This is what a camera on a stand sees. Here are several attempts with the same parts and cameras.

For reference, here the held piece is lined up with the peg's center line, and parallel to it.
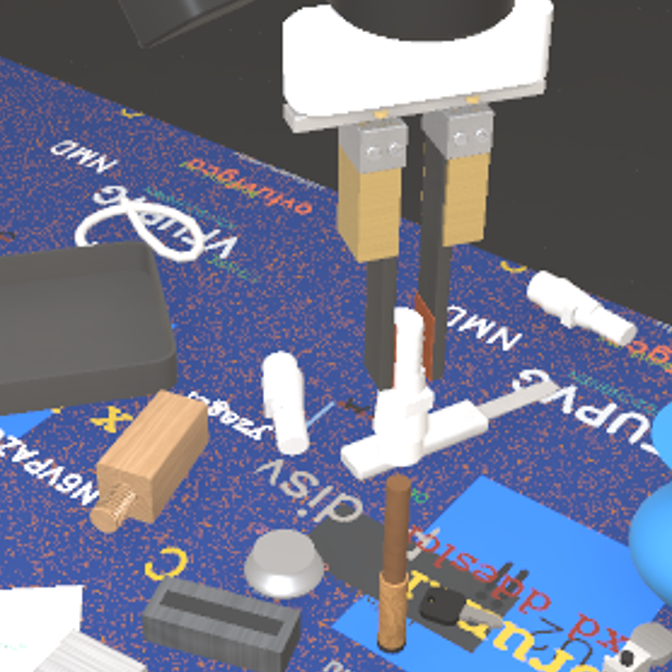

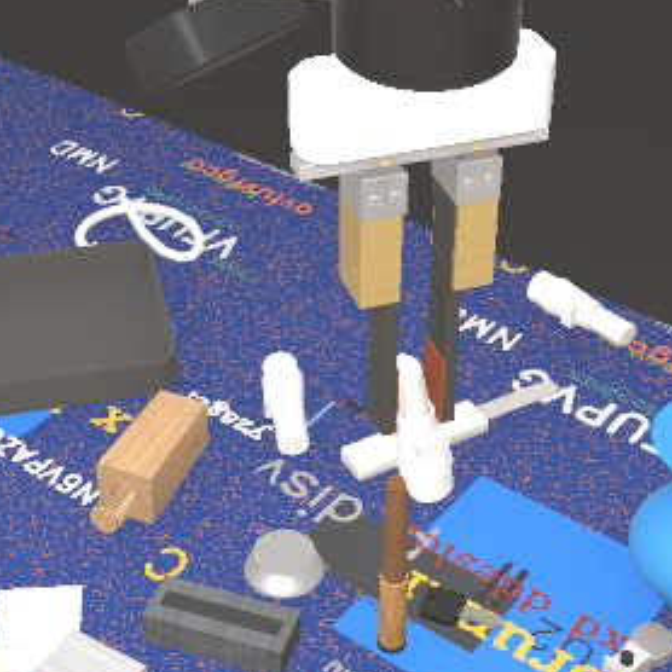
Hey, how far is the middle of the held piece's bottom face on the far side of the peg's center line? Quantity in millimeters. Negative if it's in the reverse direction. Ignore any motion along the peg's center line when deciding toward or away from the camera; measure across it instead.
-3
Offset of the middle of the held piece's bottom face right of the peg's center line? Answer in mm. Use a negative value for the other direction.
13
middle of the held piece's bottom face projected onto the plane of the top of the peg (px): (430, 489)
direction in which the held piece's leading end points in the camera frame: [0.20, 0.78, 0.59]

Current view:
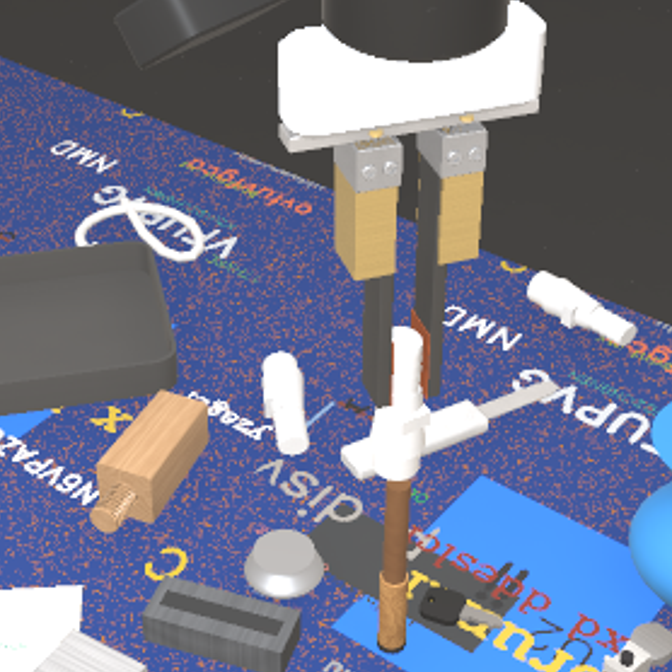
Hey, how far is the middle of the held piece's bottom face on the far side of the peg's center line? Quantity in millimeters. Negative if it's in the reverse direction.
0
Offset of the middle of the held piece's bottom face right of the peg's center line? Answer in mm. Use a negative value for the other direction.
-2
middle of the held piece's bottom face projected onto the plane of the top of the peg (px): (394, 482)
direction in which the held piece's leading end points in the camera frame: [-0.03, 0.82, 0.57]

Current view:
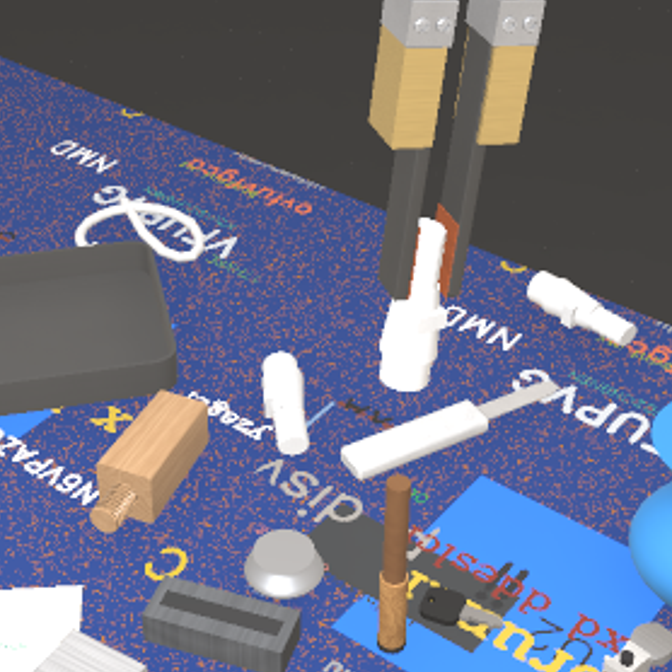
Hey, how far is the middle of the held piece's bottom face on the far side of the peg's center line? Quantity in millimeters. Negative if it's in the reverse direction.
-5
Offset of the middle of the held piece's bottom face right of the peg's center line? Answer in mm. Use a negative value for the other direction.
0
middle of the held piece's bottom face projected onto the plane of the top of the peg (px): (398, 491)
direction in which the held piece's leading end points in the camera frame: [-0.11, 0.88, 0.46]

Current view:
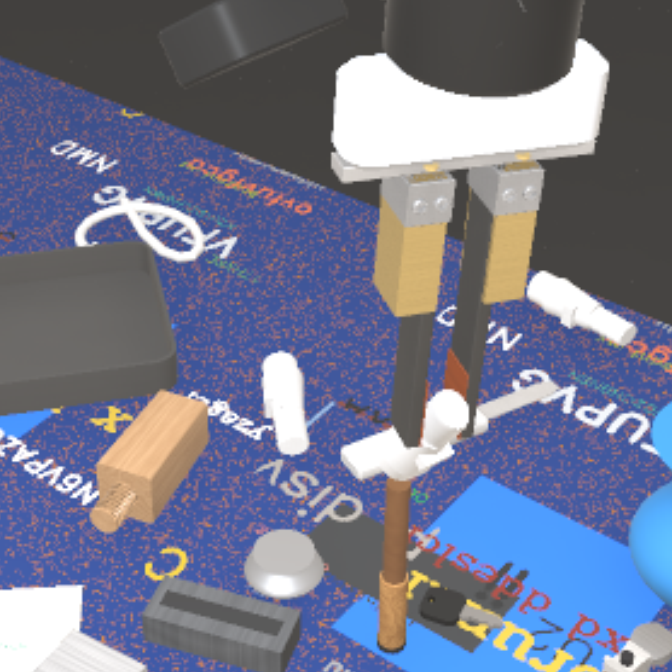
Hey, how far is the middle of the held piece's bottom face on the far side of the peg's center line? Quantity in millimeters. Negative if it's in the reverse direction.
0
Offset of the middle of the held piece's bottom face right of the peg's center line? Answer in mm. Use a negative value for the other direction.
0
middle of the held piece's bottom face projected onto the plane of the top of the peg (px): (398, 483)
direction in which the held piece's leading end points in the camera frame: [-0.24, 0.41, 0.88]

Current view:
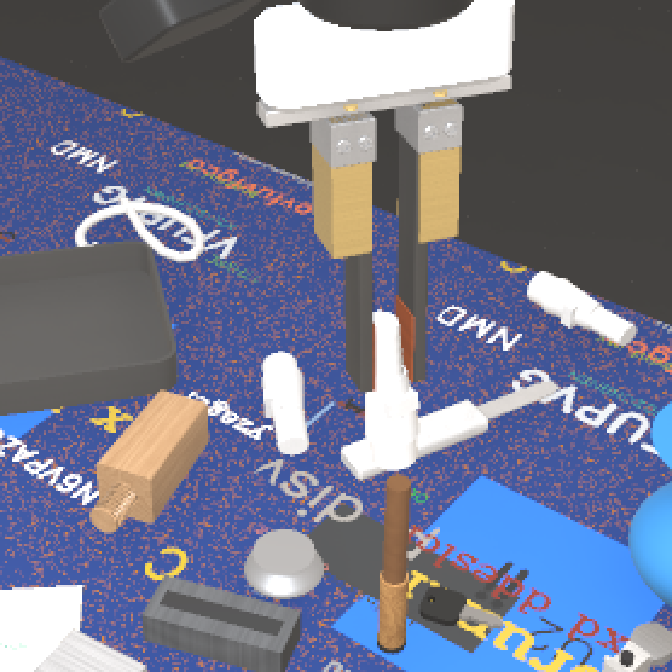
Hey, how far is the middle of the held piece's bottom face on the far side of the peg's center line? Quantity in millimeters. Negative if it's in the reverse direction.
4
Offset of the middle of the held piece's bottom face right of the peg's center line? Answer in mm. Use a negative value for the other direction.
-2
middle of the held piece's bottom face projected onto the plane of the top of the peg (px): (393, 475)
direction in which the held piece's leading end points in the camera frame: [0.10, 0.86, 0.50]

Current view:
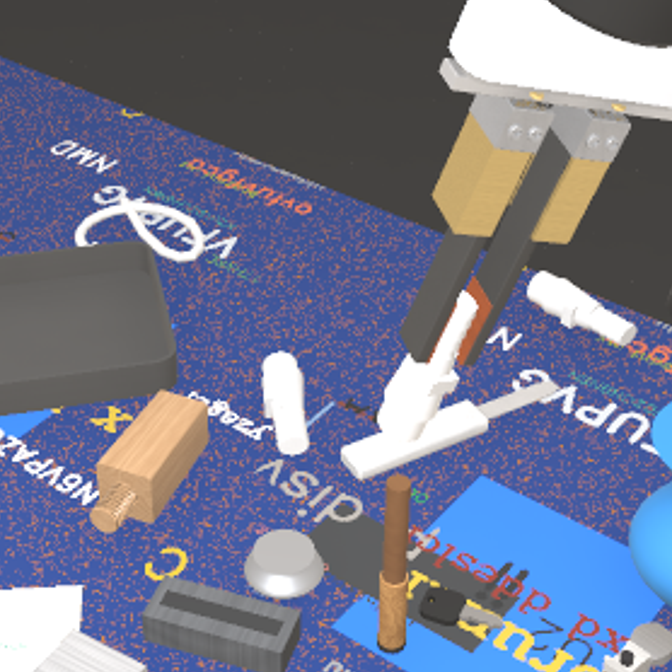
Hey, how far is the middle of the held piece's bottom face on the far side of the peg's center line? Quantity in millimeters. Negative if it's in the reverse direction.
2
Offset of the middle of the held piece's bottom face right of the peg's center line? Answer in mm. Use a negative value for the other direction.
-1
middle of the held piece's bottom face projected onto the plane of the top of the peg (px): (396, 480)
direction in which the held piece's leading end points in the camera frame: [-0.32, 0.79, 0.52]

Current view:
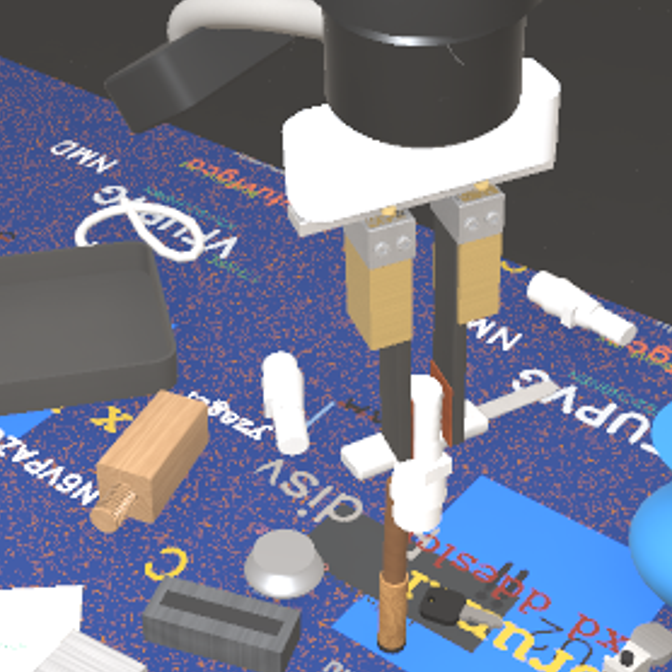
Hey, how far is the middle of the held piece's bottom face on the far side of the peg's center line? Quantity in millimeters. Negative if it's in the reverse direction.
-20
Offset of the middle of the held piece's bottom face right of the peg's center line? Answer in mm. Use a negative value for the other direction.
8
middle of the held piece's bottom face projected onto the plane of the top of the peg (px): (416, 518)
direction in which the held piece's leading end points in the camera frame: [-0.01, 0.84, 0.54]
